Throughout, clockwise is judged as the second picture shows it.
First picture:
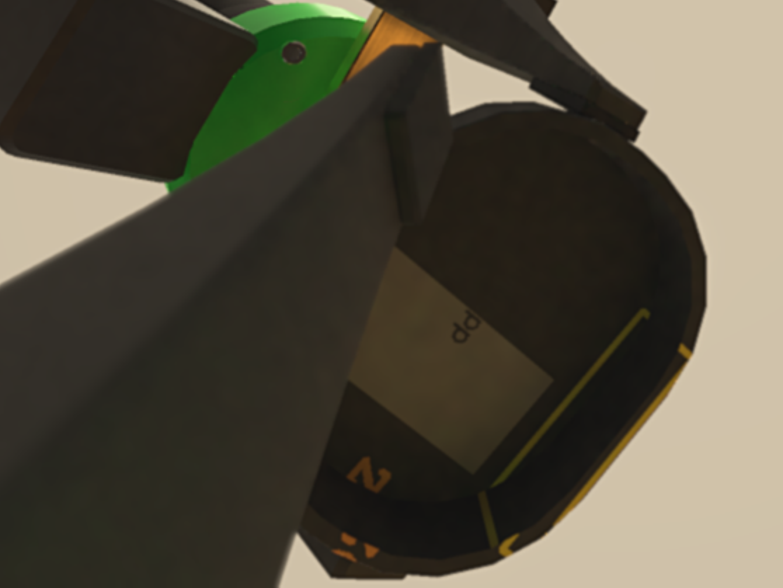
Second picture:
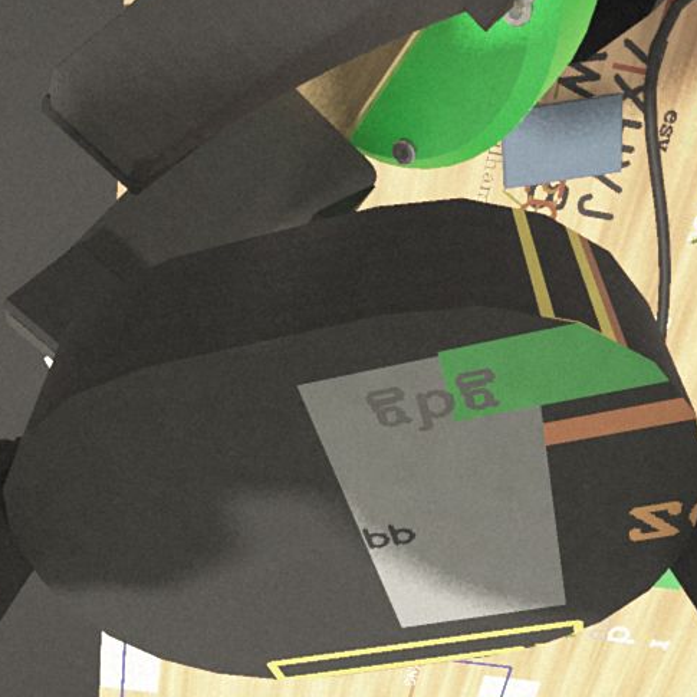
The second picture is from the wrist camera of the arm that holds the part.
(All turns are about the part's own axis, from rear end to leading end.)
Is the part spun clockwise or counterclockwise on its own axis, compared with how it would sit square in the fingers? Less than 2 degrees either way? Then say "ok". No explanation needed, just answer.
Counterclockwise

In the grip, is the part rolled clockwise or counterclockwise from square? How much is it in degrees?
15 degrees counterclockwise

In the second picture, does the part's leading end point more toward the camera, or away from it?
Away
